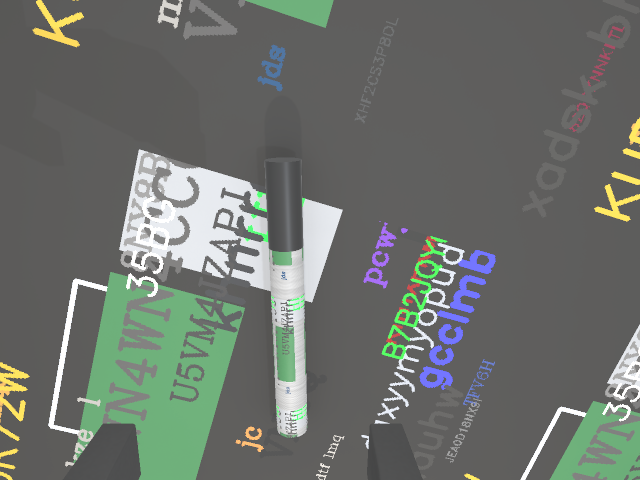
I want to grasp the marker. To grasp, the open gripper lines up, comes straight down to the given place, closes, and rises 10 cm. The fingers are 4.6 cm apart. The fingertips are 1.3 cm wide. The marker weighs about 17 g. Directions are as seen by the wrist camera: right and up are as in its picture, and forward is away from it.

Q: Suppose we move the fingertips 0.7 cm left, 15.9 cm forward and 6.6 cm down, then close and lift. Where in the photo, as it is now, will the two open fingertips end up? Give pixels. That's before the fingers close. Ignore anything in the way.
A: (239, 440) and (324, 440)

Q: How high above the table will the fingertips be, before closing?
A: 0.5 cm

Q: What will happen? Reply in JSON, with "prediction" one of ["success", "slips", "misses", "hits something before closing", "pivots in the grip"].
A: {"prediction": "misses"}

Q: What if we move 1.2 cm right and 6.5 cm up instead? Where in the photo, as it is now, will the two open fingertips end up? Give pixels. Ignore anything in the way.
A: (199, 124) and (428, 129)

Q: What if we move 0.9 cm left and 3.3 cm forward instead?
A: (152, 396) and (324, 396)

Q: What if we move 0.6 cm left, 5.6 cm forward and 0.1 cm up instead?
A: (188, 369) and (332, 369)

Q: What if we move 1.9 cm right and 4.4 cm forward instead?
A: (262, 383) and (418, 383)

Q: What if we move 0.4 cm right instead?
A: (156, 450) and (386, 450)

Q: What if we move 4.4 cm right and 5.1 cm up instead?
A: (361, 195) and (588, 198)

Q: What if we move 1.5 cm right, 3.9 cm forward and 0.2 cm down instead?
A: (244, 394) and (406, 394)
